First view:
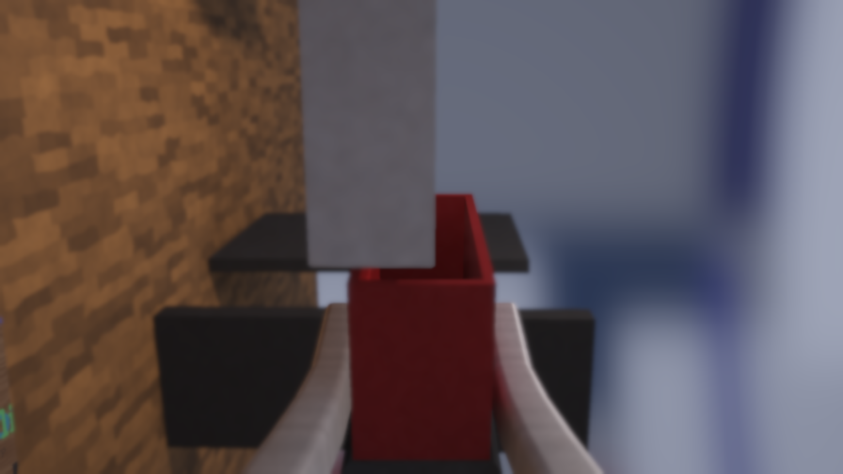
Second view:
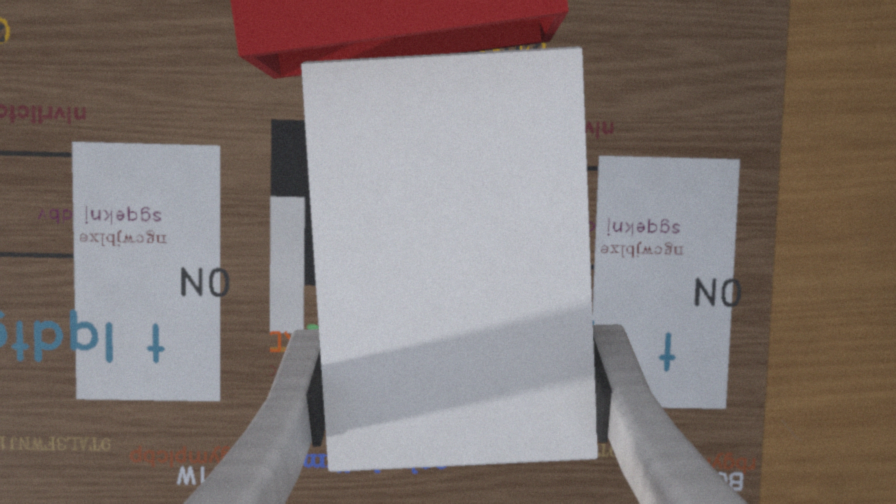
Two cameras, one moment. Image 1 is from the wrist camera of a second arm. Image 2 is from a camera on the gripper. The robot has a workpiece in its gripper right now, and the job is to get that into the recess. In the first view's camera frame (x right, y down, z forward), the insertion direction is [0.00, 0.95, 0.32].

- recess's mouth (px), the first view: (421, 230)
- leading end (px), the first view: (381, 229)
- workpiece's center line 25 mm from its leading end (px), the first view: (378, 36)
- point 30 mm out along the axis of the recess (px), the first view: (421, 6)
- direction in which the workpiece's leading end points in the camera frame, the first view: [0.00, 0.97, 0.25]
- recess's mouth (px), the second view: (407, 48)
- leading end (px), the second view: (442, 63)
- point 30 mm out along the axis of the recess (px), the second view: (437, 276)
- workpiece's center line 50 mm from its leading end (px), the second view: (460, 419)
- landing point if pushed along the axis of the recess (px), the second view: (440, 52)
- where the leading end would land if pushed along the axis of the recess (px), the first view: (381, 240)
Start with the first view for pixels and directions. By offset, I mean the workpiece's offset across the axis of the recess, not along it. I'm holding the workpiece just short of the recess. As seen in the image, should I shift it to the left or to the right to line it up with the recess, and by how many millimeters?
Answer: To the right, 5.6 mm
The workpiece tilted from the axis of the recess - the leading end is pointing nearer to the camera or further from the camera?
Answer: nearer
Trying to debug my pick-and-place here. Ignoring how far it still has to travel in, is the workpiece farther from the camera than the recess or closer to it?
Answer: Closer
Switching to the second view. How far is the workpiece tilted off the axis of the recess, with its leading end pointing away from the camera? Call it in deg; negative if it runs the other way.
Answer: 0
